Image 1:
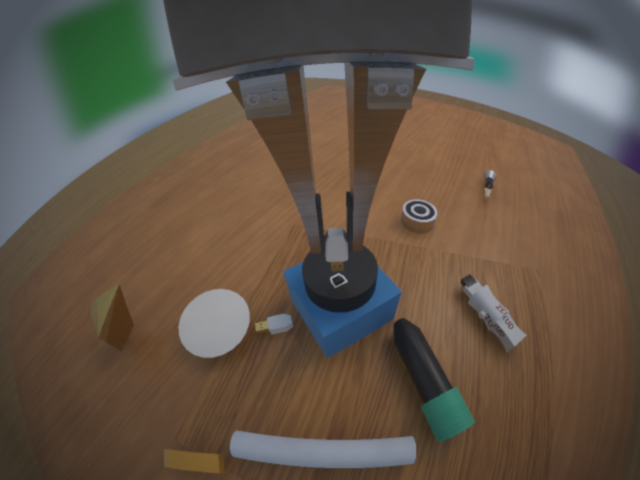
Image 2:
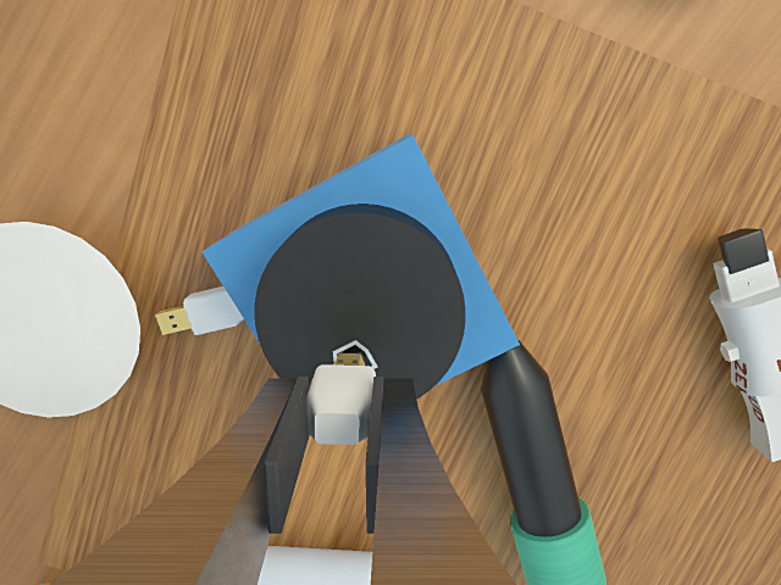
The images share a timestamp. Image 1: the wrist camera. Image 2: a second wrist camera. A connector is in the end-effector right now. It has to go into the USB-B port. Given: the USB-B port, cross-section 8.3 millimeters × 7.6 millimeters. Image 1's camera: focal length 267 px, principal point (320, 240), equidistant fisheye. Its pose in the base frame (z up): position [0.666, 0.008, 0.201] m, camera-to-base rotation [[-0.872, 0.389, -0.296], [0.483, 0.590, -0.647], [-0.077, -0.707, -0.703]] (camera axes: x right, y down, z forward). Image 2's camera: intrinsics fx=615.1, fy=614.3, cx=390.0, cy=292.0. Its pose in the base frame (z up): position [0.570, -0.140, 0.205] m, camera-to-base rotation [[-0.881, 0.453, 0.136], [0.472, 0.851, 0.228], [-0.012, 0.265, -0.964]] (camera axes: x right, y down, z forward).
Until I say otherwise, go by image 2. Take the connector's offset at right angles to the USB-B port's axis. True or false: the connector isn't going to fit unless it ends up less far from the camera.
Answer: False

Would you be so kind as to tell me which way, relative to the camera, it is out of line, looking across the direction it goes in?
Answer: Toward the camera

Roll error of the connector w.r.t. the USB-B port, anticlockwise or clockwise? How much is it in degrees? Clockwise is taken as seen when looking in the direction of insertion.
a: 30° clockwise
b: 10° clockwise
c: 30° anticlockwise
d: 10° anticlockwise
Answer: a

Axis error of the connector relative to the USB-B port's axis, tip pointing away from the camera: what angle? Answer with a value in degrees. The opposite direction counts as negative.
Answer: 0

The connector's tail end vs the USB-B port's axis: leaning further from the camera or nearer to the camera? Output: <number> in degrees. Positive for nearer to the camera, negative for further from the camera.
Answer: 0

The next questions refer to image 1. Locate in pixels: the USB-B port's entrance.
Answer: (338, 280)

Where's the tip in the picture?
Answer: (337, 267)

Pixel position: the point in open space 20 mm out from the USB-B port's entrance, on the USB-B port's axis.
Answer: (337, 262)

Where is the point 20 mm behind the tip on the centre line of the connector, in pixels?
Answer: (336, 247)

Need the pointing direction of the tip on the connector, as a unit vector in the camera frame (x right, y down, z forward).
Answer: [0.08, 0.71, 0.70]

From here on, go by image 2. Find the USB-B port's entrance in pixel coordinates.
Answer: (352, 360)

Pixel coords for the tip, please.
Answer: (349, 366)

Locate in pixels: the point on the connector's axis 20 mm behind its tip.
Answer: (342, 400)

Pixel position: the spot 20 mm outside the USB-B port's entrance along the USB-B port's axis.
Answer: (346, 391)

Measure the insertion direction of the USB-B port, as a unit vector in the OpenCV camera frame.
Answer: [0.01, -0.26, 0.96]

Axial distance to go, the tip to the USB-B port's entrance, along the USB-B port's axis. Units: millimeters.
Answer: 11 mm

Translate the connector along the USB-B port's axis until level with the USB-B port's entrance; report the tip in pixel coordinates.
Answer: (352, 351)

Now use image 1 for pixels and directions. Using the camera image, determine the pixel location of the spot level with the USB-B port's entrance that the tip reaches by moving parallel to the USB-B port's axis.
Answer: (337, 277)
